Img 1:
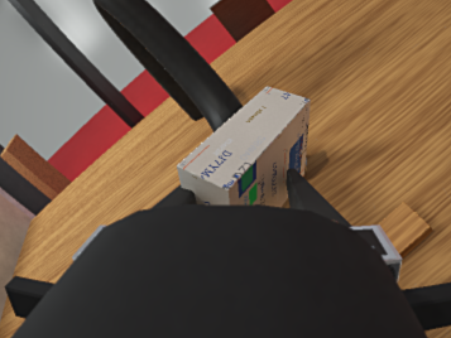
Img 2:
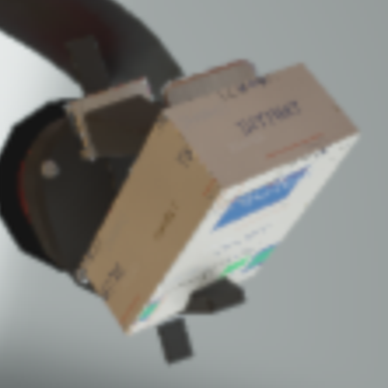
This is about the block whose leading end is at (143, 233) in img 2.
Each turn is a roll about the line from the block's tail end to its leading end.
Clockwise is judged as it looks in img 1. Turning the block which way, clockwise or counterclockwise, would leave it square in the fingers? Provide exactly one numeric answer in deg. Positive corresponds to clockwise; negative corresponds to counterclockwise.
-32

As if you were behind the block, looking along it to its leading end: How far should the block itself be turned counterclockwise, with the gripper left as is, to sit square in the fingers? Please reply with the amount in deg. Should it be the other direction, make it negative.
32

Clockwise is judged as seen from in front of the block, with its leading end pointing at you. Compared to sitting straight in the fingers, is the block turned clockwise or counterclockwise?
counterclockwise

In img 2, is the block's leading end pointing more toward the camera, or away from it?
toward
